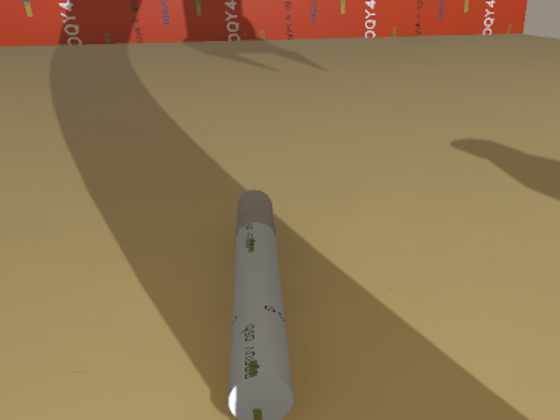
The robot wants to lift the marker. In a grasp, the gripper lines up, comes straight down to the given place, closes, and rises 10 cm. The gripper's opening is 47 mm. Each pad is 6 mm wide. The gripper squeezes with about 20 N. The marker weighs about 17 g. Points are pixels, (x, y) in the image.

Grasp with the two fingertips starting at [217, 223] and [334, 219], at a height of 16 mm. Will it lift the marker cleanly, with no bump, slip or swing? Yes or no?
No
